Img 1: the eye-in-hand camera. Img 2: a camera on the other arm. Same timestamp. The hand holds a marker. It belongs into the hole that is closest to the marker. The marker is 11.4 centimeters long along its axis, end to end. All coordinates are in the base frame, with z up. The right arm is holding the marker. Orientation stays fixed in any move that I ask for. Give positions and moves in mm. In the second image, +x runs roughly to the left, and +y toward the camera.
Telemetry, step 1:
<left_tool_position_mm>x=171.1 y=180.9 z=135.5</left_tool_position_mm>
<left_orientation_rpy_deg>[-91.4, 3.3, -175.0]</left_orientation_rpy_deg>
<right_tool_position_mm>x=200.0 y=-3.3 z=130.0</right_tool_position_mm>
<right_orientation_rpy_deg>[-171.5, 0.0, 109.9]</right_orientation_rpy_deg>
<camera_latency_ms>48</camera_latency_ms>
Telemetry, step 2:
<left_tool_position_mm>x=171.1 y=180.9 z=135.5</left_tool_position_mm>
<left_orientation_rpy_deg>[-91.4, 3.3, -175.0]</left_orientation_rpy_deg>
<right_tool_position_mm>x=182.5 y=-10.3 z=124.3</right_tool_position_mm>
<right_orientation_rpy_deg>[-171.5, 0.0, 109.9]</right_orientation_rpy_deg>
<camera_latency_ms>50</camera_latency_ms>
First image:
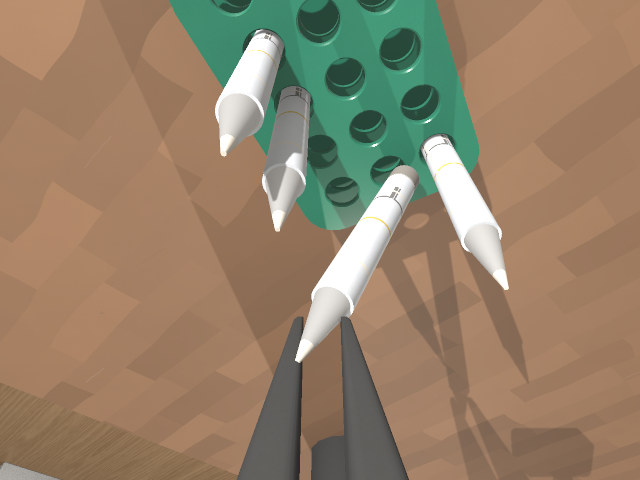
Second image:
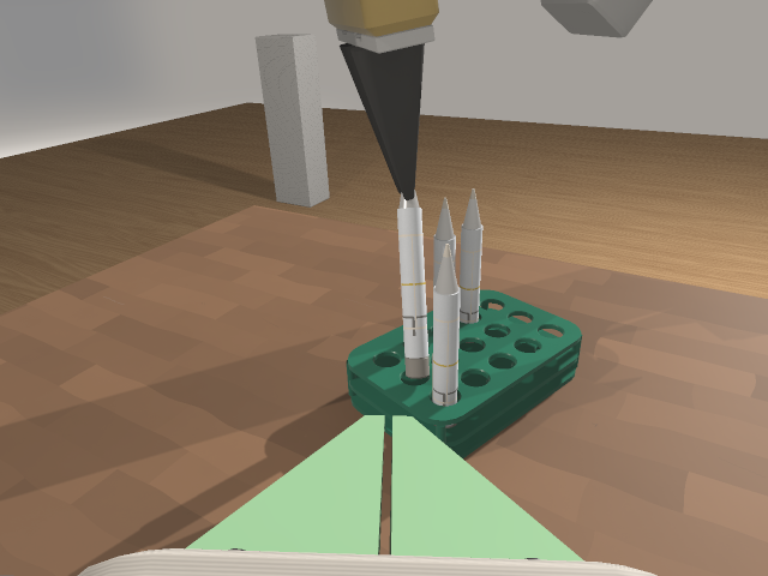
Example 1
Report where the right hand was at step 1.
x=200.0 y=-3.3 z=130.0

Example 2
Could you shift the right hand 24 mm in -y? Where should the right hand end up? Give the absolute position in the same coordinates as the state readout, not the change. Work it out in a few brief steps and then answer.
Now at x=182.5 y=-10.3 z=124.3
Move by x=0.0 y=-24.0 z=0.0
x: 182.5 + 0.0 = 182.5
y: -10.3 - 24.0 = -34.3
z: 124.3 + 0.0 = 124.3
So: x=182.5 y=-34.3 z=124.3
